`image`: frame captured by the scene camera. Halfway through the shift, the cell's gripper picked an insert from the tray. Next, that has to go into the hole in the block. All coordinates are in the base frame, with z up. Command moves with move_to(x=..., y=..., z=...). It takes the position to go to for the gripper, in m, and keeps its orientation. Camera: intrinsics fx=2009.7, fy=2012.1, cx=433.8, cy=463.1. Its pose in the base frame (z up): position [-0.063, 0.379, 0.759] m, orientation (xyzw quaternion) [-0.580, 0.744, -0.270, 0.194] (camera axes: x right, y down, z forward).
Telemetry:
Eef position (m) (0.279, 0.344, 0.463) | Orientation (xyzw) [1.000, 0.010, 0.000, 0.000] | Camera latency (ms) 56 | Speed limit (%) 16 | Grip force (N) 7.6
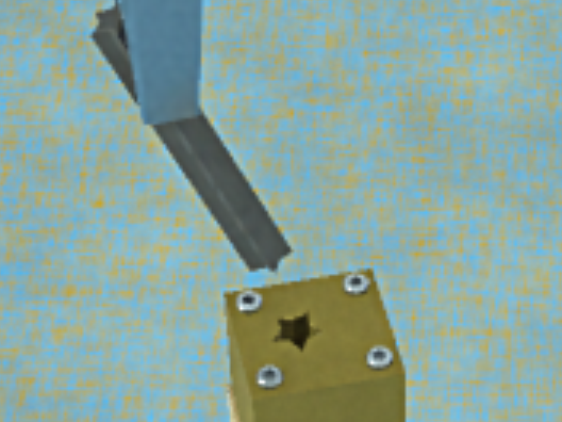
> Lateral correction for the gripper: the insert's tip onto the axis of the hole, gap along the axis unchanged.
move_to(x=0.278, y=0.339, z=0.463)
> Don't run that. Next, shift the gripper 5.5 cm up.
move_to(x=0.279, y=0.344, z=0.518)
